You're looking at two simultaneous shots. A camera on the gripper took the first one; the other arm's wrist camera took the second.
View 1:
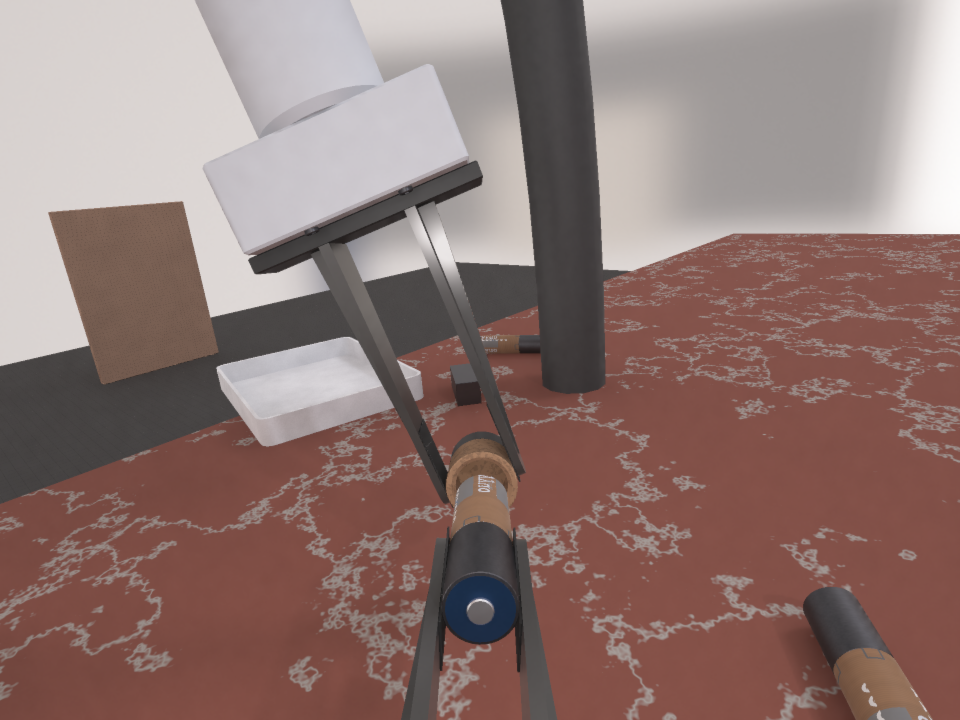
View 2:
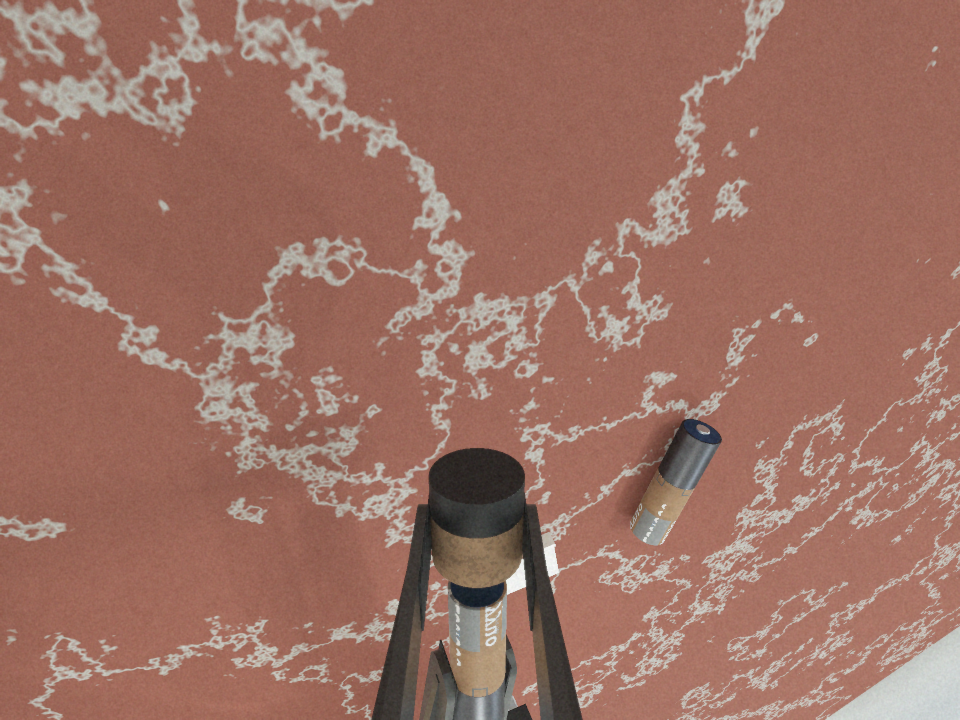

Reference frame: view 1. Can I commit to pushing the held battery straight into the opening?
Yes. It's lined up and straight, so slide it straight in.
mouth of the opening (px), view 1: (481, 486)
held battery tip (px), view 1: (481, 499)
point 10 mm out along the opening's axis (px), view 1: (481, 497)
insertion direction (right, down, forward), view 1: [0.01, -0.13, 0.99]
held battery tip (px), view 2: (477, 585)
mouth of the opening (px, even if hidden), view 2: (477, 553)
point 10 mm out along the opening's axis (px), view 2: (477, 579)
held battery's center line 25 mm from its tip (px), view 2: (477, 643)
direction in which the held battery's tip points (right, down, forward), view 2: [0.00, -0.92, -0.39]
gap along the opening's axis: 12 mm
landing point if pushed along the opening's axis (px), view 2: (477, 553)
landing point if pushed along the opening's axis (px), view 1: (481, 486)
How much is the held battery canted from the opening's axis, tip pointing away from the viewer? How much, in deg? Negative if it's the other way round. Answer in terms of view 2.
0
